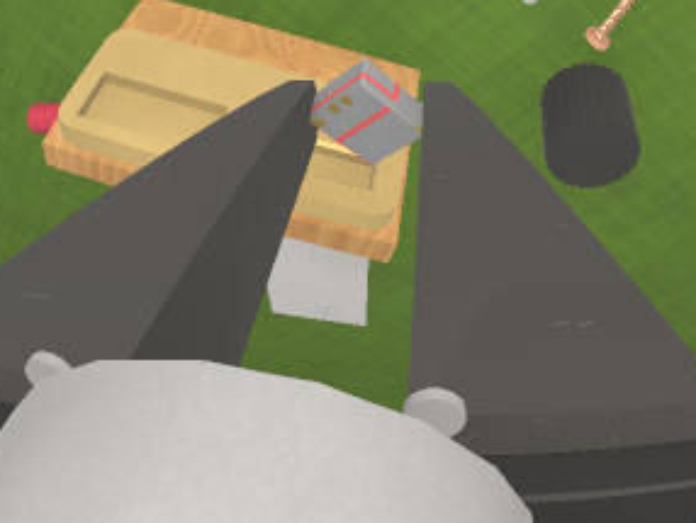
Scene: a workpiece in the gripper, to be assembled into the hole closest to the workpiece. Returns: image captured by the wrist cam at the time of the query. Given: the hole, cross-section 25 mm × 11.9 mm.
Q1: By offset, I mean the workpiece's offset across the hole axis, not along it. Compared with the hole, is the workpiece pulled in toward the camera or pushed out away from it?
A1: Pulled in
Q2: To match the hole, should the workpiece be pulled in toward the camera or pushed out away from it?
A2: Pushed out
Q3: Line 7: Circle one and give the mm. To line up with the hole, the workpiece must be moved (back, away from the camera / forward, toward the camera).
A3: Back, away from the camera, 4.4 mm
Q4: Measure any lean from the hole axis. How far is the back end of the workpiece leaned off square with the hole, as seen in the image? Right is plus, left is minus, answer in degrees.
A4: 31.4°
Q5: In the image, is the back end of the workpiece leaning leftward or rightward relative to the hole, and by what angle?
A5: Rightward, 31.4°
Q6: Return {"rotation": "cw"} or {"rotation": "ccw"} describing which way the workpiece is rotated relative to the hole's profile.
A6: {"rotation": "ccw"}
